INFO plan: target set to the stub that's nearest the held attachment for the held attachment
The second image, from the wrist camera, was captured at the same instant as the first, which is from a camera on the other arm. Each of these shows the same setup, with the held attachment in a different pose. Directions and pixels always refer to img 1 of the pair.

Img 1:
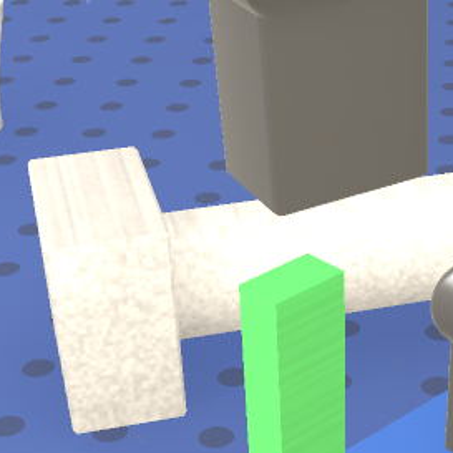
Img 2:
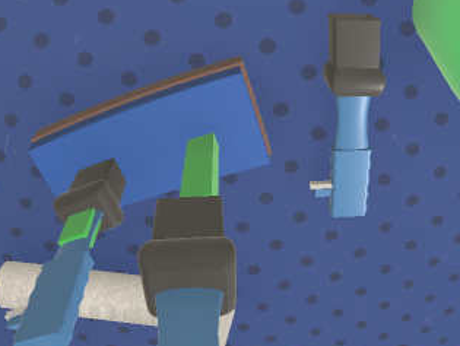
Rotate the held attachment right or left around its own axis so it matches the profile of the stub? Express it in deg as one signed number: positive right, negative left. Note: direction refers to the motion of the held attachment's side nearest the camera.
16
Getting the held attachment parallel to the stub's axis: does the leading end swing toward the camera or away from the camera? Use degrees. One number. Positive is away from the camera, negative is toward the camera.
-1
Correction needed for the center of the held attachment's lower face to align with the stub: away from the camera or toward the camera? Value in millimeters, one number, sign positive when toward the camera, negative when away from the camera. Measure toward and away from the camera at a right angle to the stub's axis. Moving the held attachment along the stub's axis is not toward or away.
-4
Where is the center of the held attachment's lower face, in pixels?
(326, 173)

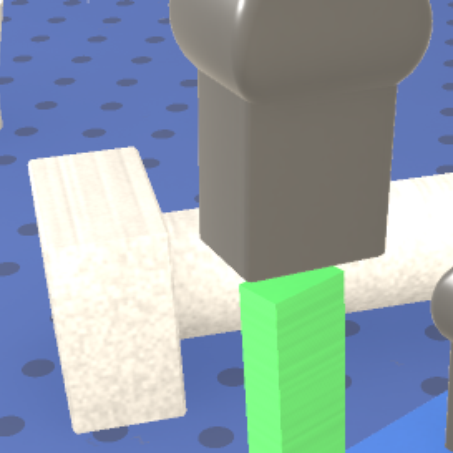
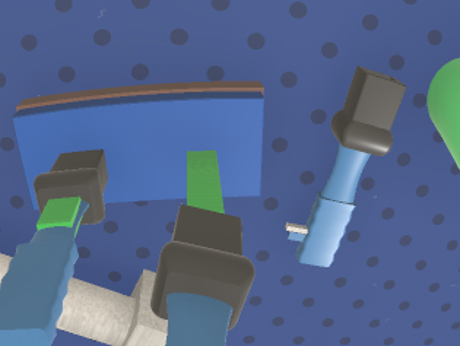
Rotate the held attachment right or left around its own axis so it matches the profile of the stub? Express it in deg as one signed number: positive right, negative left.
15
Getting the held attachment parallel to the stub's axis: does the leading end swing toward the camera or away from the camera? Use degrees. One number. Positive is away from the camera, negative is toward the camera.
3
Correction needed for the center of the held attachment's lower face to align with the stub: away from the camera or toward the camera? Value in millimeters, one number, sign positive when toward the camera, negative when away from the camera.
0
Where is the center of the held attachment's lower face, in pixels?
(291, 247)

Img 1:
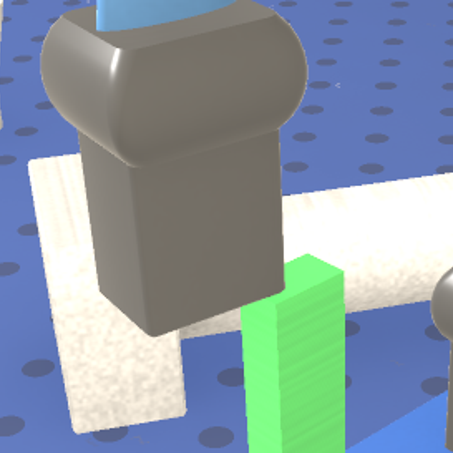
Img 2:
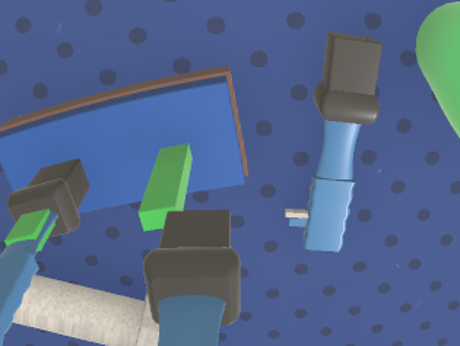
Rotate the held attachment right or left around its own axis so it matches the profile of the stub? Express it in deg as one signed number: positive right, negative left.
9
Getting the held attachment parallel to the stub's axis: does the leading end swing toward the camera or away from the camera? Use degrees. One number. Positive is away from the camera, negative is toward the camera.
0
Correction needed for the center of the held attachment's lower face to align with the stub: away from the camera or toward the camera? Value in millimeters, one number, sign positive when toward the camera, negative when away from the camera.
-2
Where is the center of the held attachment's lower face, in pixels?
(191, 291)

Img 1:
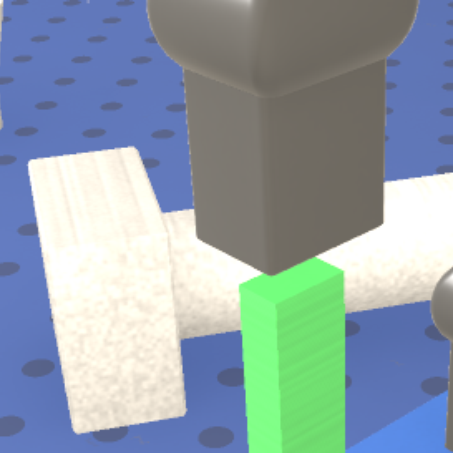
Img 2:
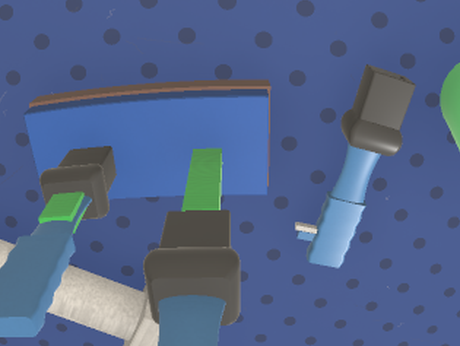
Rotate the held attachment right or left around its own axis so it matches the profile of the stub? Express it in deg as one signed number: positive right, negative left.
0
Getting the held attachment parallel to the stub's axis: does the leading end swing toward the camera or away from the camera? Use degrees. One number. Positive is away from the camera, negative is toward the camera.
0
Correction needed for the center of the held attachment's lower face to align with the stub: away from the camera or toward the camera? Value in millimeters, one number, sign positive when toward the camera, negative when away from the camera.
0
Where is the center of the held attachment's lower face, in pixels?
(290, 232)

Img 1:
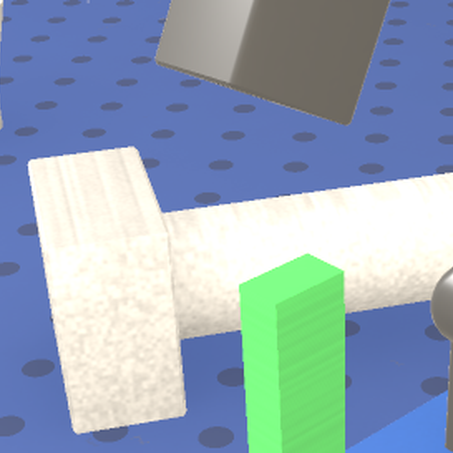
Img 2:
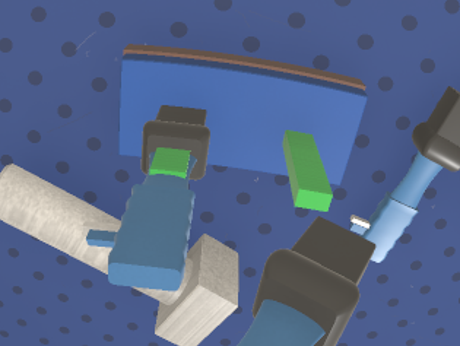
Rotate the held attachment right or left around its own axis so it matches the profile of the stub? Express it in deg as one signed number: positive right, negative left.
1
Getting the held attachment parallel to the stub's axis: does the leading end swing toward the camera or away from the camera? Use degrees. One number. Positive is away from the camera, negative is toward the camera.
21
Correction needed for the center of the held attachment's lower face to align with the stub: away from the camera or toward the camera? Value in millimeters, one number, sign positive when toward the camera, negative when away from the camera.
-2
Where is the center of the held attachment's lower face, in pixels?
(253, 95)
